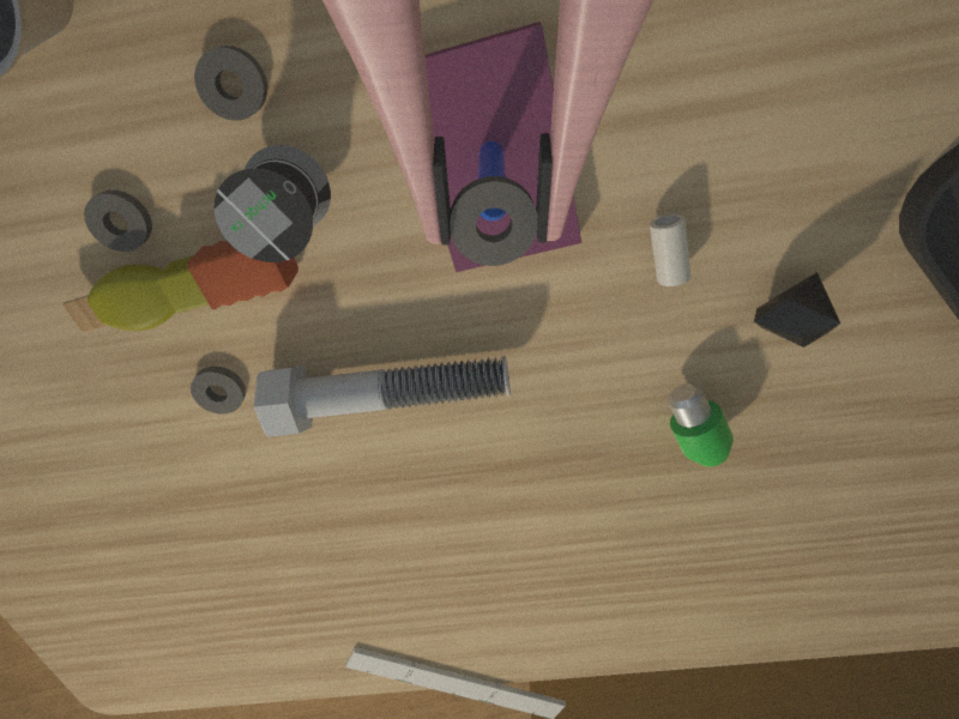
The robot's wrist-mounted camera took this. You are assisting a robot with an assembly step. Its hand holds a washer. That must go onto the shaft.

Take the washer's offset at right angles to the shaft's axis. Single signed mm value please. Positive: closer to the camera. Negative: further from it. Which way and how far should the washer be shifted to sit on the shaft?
1.0
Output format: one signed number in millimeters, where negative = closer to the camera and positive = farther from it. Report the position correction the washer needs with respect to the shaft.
-1.0
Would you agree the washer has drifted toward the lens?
No
